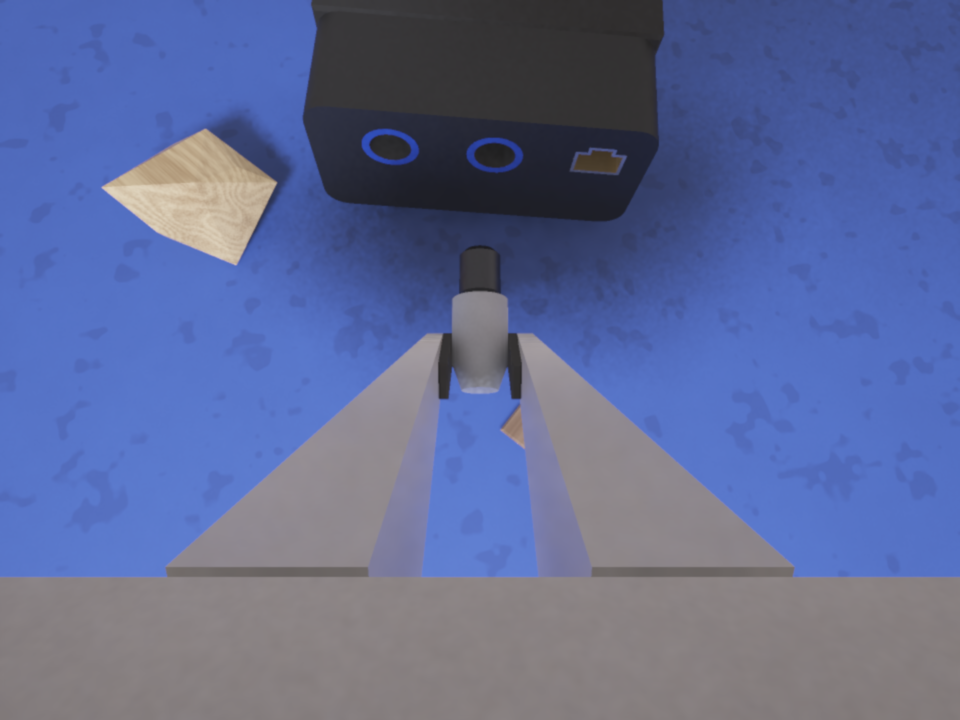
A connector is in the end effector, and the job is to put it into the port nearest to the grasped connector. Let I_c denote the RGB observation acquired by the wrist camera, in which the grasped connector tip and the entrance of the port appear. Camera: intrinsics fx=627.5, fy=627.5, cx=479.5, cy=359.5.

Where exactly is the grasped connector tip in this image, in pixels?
[480, 250]
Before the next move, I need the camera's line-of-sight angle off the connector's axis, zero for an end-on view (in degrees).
67
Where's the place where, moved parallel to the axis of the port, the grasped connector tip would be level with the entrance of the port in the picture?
[484, 161]
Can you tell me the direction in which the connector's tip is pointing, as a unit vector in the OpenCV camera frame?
[0.00, -0.97, 0.22]
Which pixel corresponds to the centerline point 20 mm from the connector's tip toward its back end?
[480, 322]
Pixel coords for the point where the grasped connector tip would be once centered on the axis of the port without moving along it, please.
[490, 246]
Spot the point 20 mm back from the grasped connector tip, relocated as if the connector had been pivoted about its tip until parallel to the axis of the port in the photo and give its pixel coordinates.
[476, 320]
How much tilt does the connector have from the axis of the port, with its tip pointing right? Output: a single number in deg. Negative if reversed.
-3
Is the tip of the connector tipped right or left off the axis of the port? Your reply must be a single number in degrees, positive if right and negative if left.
-3
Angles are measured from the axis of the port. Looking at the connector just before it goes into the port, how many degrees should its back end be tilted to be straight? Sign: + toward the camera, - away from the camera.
+5°
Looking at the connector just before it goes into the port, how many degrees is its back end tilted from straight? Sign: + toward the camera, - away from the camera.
-5°
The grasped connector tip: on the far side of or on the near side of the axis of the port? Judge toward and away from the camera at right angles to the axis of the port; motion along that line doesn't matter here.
far side
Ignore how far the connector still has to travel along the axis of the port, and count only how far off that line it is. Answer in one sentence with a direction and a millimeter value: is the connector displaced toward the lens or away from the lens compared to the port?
It is displaced 3.1 mm away from the lens.
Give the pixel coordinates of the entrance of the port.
[494, 155]
